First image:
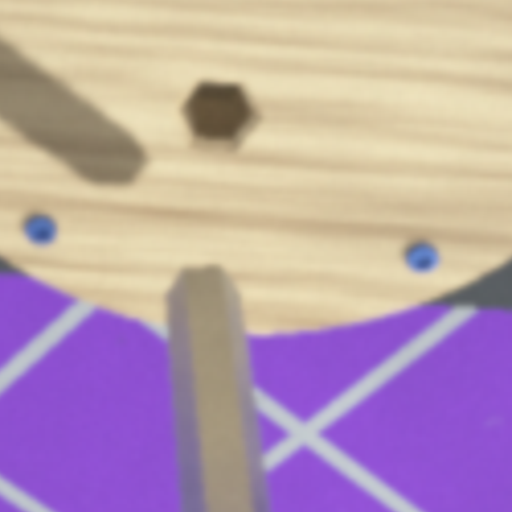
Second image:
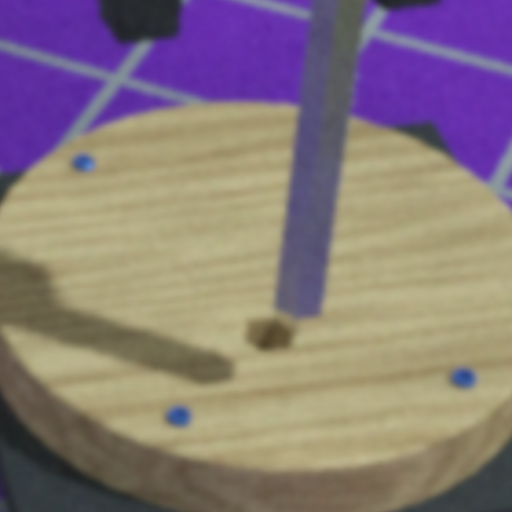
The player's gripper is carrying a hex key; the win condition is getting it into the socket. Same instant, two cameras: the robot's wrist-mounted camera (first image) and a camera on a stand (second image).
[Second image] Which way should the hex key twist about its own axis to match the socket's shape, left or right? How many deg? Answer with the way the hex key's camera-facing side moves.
left, 5 degrees
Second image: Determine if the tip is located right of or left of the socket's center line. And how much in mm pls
right, 4.7 mm
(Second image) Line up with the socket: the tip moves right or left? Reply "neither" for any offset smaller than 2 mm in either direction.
left
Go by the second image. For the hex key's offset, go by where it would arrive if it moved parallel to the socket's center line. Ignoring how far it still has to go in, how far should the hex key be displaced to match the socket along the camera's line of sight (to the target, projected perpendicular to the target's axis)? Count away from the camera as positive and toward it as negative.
+13.5 mm
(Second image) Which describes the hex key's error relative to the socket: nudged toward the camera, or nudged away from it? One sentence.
It's nudged toward the camera.
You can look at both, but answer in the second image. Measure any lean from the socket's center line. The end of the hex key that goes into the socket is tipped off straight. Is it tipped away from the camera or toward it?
toward
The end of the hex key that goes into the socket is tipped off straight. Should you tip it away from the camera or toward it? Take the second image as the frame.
away
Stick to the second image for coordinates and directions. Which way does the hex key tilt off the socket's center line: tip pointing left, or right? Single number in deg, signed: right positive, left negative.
0
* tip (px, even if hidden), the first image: (202, 291)
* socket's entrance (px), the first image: (216, 115)
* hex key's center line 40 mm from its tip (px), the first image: (223, 491)
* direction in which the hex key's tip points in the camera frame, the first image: [-0.01, -0.55, 0.83]
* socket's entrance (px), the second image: (267, 330)
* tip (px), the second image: (298, 306)
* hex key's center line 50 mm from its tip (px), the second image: (332, 50)
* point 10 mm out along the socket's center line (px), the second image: (272, 288)
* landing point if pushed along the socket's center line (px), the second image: (288, 384)
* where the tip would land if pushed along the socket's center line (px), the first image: (201, 209)
